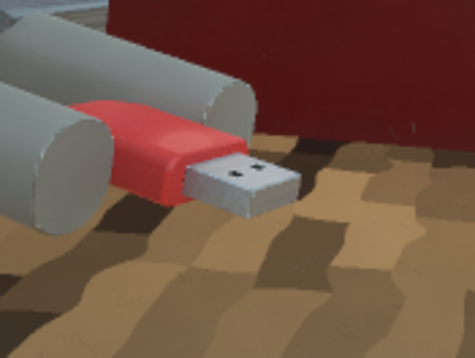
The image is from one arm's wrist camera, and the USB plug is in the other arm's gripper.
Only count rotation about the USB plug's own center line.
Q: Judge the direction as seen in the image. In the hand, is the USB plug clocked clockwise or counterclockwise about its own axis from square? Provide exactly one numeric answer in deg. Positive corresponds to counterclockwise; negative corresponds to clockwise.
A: -3
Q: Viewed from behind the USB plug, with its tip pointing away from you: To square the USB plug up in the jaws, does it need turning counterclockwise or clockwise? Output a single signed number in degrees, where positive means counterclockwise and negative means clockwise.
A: -3
